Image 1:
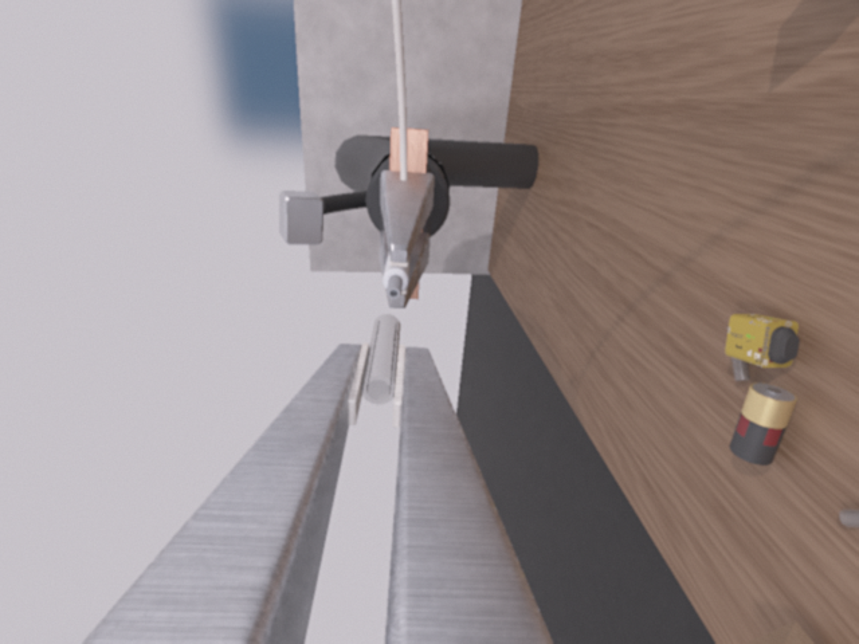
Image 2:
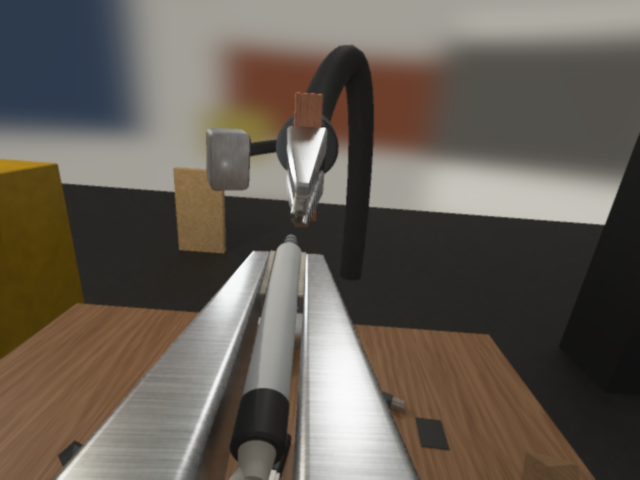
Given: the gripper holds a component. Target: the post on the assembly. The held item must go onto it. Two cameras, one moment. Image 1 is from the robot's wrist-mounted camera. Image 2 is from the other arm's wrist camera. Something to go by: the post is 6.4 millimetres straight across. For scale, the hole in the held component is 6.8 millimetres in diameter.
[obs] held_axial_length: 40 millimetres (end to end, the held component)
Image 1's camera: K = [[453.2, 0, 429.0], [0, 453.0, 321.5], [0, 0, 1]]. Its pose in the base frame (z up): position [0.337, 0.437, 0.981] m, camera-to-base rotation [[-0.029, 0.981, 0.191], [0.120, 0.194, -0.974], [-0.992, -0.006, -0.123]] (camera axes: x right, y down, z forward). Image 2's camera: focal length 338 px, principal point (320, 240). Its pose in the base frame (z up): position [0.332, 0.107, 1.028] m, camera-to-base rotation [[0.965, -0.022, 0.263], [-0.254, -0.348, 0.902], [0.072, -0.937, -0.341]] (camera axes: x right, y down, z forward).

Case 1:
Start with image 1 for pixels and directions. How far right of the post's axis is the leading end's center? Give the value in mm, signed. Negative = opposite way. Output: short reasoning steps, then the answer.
Leading end at (387, 325), post at (393, 293)
Gap along the axis ≈ 26.0 mm
Pushed straight on, it lands at (391, 298)
Its miss has a component of 1.6 px left
Scale that way ≈ 2.47 px/mm
Offset = 1.6 / 2.47 = 0.6 mm
Answer: -0.6
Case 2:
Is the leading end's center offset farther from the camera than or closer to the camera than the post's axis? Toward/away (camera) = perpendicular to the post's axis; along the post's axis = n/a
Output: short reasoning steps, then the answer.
Image 1: leading end at (387, 325), post at (393, 293)
Image 2: leading end at (298, 217), post at (291, 239)
Let g be the gap along the axis, d the offset away from image 1's camera, and s the offset to the right in image 1
s ≈ -0.6 mm
In image 1 it looks 11.6 mm out along the axis: 0.37 g + 0.93 d = 11.6
In image 2 it looks 2.0 mm across the axis (right is positive): 0.98 d + 0.22 s = 2.0
Solving: g = 25.9 mm, d = 2.2 mm
Answer: farther
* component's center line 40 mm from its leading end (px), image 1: (378, 389)
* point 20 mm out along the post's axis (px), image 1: (390, 313)
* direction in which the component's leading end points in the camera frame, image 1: [-0.02, -0.43, 0.90]
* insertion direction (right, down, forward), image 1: [-0.02, -0.42, 0.91]
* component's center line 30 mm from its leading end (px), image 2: (301, 200)
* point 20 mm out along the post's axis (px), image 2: (293, 223)
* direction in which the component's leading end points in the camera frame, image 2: [-0.01, 0.42, -0.91]
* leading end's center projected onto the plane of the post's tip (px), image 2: (295, 238)
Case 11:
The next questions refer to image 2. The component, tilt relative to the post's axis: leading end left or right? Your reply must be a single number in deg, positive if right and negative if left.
-1
